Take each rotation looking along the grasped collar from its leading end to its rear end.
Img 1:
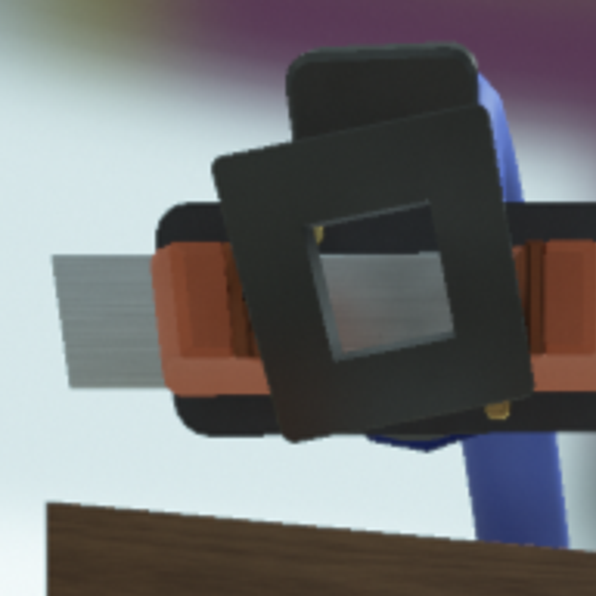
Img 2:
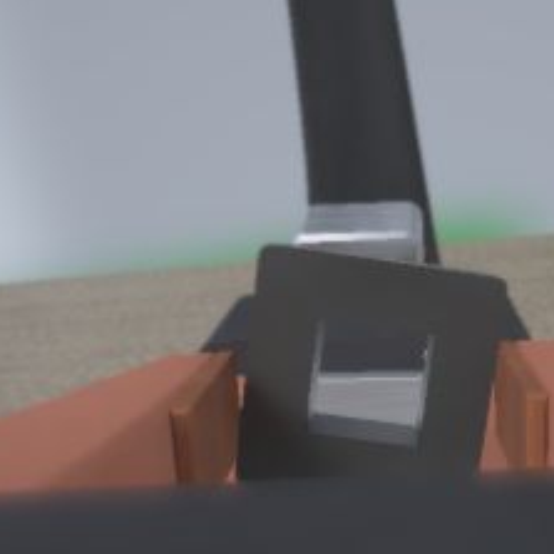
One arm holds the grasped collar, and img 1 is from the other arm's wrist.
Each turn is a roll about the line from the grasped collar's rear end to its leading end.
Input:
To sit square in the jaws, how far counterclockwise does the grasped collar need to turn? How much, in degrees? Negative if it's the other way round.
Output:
-10
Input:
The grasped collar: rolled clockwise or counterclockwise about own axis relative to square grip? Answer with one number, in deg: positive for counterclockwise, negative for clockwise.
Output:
10
